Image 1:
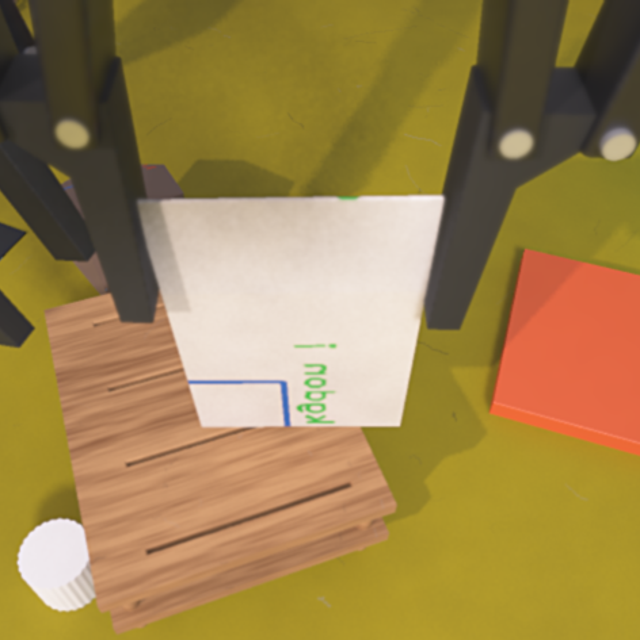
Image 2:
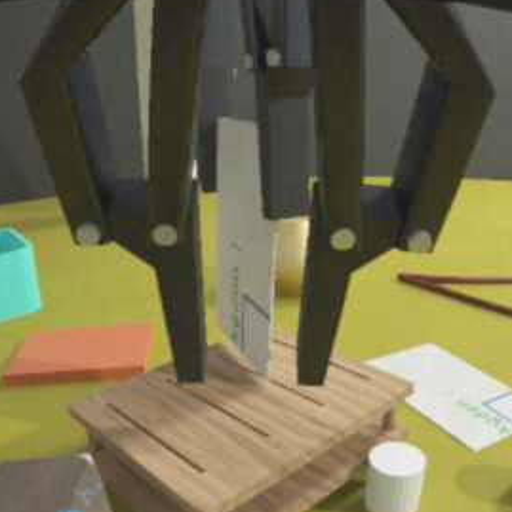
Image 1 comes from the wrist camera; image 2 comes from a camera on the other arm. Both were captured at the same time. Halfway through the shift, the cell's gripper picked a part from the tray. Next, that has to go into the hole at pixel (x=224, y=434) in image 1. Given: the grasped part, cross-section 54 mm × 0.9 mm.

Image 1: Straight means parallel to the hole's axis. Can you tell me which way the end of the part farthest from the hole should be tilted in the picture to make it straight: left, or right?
Right
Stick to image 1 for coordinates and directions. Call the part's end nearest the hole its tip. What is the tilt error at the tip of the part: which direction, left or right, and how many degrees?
Right, 2°
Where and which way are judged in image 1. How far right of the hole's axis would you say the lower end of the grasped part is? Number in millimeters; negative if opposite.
+21
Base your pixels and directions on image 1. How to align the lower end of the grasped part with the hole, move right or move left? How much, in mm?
Left, 21 mm
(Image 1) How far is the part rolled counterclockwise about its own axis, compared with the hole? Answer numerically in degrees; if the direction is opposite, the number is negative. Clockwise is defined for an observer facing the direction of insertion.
-20
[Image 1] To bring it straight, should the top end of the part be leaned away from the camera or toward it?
Lean it 3 degrees away from the camera.
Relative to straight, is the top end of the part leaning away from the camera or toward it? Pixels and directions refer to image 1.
It leans 3 degrees toward the camera.
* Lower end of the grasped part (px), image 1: [300, 425]
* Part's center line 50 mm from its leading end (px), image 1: [294, 318]
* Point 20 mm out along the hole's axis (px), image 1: [218, 394]
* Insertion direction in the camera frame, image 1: [0.00, 0.61, 0.79]
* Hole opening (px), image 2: [265, 377]
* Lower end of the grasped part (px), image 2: [239, 350]
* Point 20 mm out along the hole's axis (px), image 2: [264, 326]
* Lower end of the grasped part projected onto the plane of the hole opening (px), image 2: [239, 355]
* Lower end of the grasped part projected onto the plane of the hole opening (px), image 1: [300, 429]
